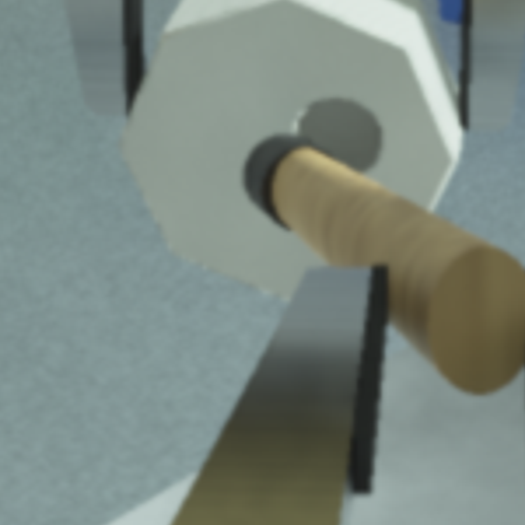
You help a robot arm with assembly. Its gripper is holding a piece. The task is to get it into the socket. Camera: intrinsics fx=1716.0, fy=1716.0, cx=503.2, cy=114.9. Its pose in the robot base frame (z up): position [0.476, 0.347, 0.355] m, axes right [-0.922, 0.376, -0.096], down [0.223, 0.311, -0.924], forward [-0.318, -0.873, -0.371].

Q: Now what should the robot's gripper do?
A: Swing the piece's rear end 16 degrees left and 21 degrees to the far side, pivoting on its leading end. Shift the piece 4 mm right and 1 mm to the far side. Then push it straight in.

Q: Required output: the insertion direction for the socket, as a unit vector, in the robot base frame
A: [-0.41, -0.91, 0.01]

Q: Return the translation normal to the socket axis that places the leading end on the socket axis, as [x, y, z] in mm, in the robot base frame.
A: [-3.5, 1.5, -2.5]

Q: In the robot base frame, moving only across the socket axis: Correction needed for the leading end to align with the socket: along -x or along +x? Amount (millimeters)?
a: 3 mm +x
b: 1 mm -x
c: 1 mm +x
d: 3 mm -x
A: d
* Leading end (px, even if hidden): (282, 174)
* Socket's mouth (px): (337, 139)
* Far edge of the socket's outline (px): (325, 177)
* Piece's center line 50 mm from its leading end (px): (435, 286)
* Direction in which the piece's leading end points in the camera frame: [-0.35, -0.14, 0.93]
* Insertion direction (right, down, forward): [0.03, -0.39, 0.92]
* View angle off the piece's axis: 17 degrees
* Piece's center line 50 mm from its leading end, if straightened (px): (186, 450)
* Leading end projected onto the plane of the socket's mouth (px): (301, 121)
